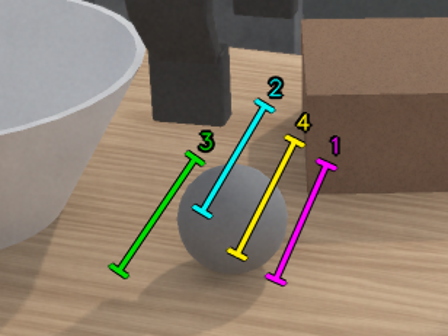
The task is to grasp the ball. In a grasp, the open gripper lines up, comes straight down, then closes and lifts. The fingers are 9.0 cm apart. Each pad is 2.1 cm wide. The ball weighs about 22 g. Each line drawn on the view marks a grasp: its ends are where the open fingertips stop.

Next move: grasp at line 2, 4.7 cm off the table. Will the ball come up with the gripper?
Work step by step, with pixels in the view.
Open fingertips: (202, 211) and (264, 105)
Way in: clear.
Between the pads: nothing. They close 0.6 cm short of it.
Answer: No
